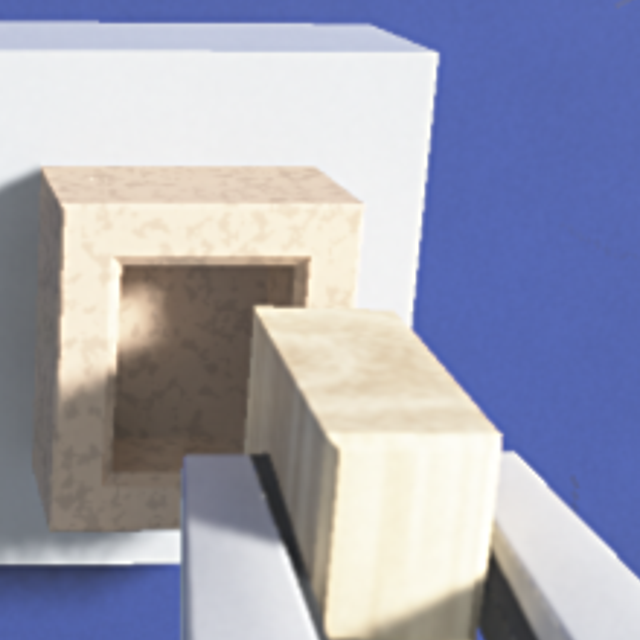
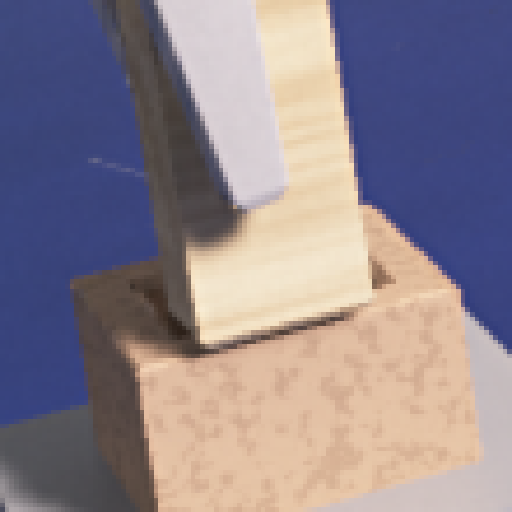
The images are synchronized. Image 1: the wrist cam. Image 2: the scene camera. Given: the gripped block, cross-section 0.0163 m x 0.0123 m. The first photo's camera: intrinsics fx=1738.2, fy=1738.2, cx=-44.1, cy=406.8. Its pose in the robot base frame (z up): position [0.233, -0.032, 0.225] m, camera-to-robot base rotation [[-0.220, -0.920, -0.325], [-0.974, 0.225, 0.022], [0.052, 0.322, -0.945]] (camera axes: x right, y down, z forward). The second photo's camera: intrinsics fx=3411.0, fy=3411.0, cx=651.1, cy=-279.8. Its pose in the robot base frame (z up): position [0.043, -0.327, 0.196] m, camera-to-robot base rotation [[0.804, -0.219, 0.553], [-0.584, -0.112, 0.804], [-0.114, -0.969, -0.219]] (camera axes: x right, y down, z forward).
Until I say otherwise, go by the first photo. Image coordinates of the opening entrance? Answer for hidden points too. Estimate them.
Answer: [204, 374]
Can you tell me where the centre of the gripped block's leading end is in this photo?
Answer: [314, 393]
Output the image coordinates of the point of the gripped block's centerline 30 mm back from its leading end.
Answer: [390, 521]
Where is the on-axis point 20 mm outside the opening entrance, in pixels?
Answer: [251, 451]
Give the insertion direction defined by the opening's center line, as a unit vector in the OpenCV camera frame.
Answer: [-0.05, -0.32, 0.95]
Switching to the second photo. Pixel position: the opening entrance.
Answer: [260, 281]
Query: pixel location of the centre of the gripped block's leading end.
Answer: [272, 314]
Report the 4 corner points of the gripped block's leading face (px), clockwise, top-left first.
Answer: [182, 318], [330, 280], [363, 309], [211, 349]
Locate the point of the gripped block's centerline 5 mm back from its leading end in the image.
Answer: [263, 262]
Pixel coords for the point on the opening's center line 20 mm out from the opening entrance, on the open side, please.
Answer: [230, 82]
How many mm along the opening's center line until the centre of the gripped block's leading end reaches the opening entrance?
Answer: 1 mm
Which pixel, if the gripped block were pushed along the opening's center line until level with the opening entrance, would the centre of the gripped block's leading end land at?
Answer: [273, 319]
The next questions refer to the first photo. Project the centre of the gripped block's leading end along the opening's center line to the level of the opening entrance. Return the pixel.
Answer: [313, 391]
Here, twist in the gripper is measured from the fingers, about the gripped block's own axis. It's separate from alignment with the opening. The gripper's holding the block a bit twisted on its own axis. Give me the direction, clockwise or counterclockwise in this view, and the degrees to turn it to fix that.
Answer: Counterclockwise, 1.7°
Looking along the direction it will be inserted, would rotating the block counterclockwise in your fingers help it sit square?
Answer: Yes
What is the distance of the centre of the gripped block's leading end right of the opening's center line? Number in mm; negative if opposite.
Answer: +10
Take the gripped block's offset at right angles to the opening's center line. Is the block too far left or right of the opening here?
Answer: right
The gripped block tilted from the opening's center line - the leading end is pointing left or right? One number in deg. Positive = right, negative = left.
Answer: +3.6
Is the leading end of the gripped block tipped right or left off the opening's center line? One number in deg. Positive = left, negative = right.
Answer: -3.6
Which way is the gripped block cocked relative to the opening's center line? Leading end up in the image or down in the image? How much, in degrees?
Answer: 0.0 deg
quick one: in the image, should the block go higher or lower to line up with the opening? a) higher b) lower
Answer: a
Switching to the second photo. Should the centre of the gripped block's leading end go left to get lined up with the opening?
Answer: yes
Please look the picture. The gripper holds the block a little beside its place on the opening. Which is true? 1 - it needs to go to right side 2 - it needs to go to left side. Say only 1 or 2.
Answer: 2
